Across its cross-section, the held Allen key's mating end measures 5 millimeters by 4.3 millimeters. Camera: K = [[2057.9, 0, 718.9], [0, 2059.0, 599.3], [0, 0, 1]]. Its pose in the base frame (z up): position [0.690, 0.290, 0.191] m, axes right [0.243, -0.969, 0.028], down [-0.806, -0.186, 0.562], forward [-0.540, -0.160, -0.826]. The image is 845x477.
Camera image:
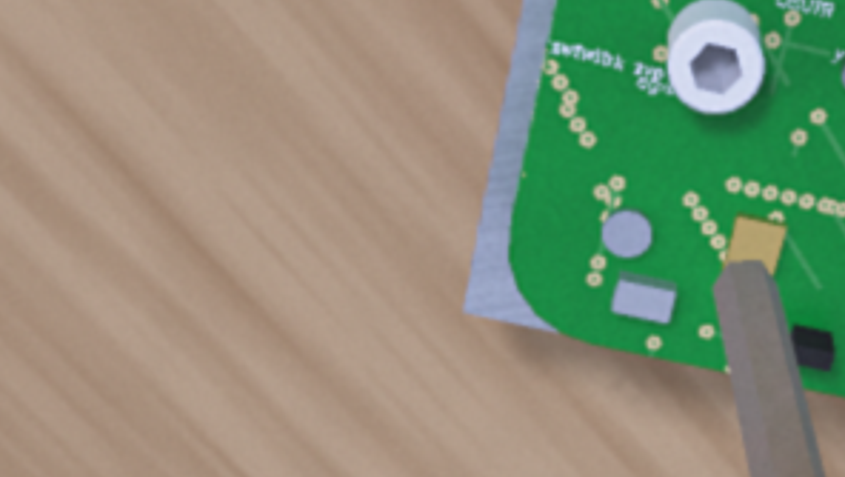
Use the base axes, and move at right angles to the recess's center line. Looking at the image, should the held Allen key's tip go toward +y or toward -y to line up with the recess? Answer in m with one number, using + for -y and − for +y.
-0.0009
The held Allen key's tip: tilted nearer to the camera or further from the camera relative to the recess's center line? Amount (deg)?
Nearer, 2 degrees
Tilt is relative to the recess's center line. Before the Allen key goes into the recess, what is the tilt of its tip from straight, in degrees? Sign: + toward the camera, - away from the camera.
+2°
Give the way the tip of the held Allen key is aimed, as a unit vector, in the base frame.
[0.01, 0.07, -1.00]
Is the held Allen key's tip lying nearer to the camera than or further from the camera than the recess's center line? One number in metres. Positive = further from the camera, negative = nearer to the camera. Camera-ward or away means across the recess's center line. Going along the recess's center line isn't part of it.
+0.0001
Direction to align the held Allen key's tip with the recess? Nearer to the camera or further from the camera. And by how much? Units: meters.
Nearer, 0.0001 m
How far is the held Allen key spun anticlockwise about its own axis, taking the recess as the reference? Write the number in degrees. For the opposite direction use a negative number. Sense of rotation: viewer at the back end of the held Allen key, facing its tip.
+14
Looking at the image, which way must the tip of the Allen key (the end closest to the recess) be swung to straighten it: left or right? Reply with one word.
right
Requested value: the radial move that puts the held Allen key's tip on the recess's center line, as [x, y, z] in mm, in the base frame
[-0.2, 0.9, 0.0]
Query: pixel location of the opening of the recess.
[716, 68]
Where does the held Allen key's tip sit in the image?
[744, 284]
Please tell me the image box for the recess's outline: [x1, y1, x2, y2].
[689, 43, 742, 94]
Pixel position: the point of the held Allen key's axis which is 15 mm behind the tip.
[766, 380]
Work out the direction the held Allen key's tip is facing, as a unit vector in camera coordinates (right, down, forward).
[-0.09, -0.58, 0.81]
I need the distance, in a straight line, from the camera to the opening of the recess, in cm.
20.3 cm
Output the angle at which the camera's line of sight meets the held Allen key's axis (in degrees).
28 degrees
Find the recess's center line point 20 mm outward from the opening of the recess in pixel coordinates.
[722, 148]
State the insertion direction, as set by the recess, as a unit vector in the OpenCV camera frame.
[-0.03, -0.56, 0.83]
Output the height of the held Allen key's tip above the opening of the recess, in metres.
0.0472 m
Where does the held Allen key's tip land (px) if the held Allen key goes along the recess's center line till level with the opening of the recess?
[725, 69]
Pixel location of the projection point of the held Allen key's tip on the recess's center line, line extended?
[732, 283]
